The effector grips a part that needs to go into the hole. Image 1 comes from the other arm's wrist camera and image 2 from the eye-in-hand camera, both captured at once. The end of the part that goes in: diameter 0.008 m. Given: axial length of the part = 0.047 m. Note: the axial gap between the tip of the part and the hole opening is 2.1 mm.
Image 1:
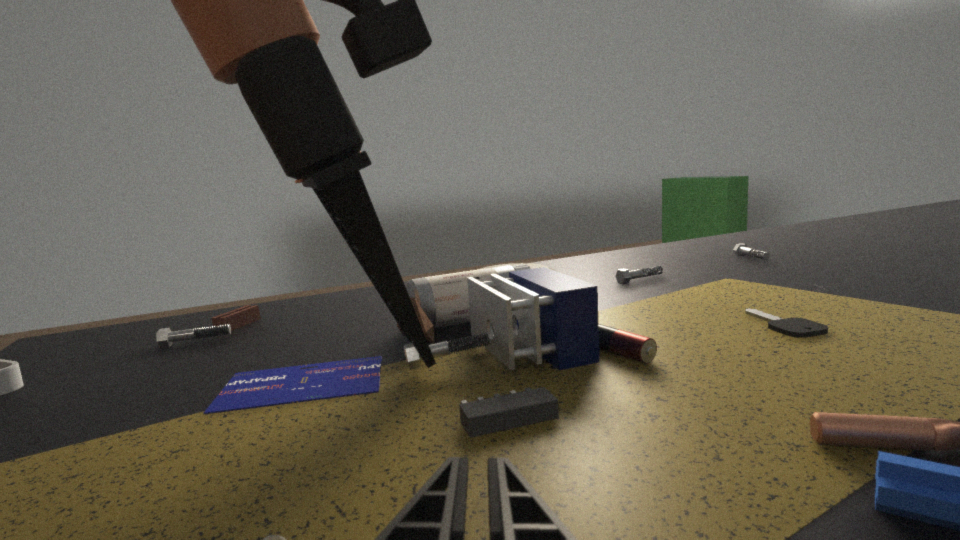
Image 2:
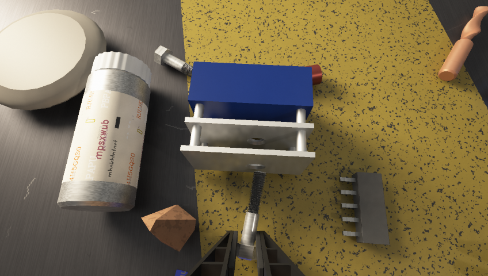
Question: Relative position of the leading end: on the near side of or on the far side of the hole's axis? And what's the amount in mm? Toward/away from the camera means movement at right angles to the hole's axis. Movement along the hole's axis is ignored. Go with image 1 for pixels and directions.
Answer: Near side, 1 mm
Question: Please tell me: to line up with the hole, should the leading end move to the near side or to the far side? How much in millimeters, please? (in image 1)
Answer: Far side, 1 mm
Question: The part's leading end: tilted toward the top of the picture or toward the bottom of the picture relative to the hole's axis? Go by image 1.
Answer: Up
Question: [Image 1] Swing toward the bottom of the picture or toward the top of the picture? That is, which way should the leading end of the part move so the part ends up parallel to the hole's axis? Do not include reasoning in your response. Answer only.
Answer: Down
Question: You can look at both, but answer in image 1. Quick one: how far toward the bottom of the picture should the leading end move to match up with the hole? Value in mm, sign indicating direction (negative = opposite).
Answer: -5
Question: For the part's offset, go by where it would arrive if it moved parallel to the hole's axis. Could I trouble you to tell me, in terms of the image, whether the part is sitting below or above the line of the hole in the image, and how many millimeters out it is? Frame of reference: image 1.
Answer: Below, 5 mm
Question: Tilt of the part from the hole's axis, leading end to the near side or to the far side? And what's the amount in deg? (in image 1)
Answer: Near side, 9°
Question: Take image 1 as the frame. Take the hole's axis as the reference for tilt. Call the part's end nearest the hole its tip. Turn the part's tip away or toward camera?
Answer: away
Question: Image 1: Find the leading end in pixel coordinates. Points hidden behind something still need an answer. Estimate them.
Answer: (488, 338)
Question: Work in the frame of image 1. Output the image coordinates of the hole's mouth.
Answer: (490, 329)
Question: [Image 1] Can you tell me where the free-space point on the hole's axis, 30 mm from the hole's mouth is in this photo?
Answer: (439, 337)
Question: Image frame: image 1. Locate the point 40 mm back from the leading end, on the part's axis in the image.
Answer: (419, 354)
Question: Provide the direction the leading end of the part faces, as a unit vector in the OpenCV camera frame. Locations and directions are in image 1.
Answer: [0.97, -0.20, 0.15]
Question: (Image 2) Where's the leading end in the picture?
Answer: (260, 172)
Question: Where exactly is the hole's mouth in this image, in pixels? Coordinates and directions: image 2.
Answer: (255, 166)
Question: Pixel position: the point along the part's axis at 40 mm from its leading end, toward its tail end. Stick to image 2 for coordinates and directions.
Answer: (247, 243)
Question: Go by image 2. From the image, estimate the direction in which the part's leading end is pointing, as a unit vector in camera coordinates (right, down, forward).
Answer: [0.19, -0.95, 0.25]
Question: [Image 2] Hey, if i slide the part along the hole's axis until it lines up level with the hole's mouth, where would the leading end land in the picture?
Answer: (260, 168)
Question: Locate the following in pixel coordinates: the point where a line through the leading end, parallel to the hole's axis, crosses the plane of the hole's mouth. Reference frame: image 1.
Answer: (492, 337)
